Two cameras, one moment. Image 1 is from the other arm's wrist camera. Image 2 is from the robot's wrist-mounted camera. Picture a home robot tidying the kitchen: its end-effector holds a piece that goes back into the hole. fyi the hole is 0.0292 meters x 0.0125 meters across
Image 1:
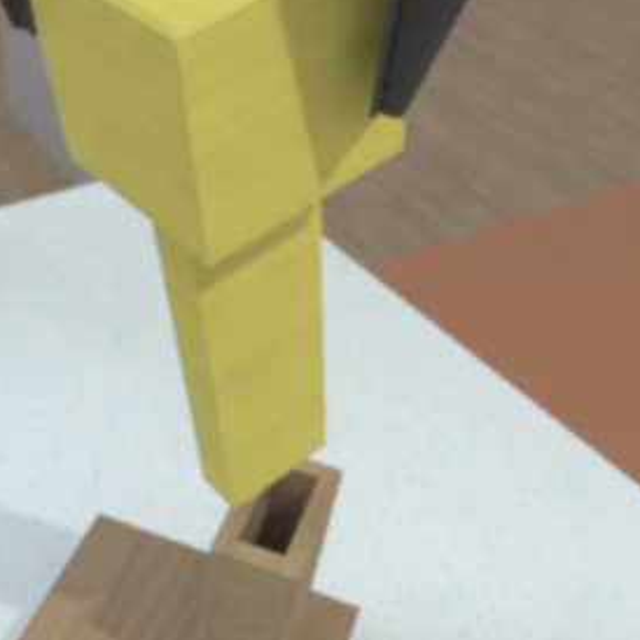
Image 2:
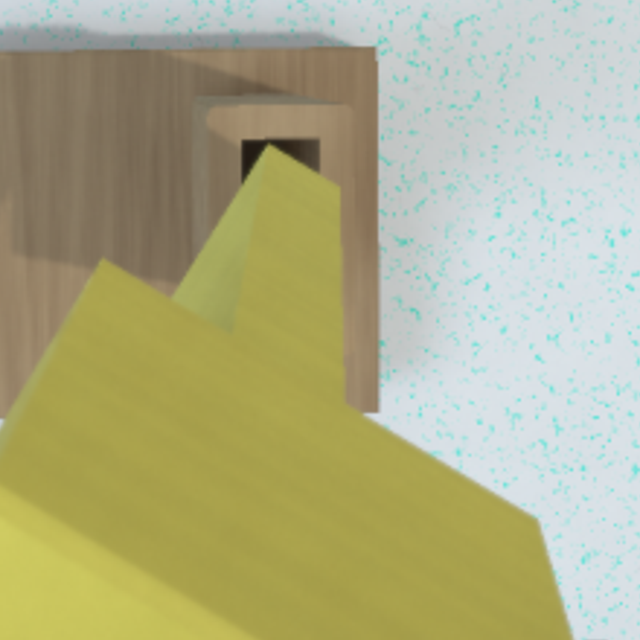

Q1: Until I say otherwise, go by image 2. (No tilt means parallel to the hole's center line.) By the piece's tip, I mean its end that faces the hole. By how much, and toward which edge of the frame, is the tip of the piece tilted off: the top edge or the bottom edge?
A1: 10° toward the top edge
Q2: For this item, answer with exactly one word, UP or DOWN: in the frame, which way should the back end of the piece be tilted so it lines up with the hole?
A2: UP
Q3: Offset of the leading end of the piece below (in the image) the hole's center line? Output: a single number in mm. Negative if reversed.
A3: 0.3
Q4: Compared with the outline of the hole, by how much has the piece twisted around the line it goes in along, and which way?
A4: Clockwise, 31°.
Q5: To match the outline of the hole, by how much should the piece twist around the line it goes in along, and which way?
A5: Anticlockwise, 31°.
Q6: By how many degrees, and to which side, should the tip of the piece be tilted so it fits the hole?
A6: 8° to the left
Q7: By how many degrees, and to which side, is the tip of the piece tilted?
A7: 8° to the right
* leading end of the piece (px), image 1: [264, 462]
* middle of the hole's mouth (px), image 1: [279, 507]
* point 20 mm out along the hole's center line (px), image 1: [291, 452]
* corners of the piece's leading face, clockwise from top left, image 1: [203, 479], [294, 417], [326, 445], [234, 510]
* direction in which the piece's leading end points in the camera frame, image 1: [0.14, 0.60, 0.79]
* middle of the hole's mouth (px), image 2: [281, 231]
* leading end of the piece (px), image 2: [252, 245]
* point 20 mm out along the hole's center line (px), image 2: [296, 248]
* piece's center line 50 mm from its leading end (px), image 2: [226, 387]
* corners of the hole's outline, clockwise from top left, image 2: [241, 139], [320, 138], [321, 322], [243, 323]
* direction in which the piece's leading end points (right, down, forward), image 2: [0.12, -0.21, 0.97]
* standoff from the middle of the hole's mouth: 14.1 mm
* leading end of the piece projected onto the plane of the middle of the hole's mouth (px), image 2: [245, 233]
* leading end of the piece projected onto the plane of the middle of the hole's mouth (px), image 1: [257, 500]
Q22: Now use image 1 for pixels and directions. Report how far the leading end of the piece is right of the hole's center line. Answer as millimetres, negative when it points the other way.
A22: -5.7
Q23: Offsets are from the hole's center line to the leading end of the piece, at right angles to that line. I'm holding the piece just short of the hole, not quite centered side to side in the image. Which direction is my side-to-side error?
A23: Leftward.
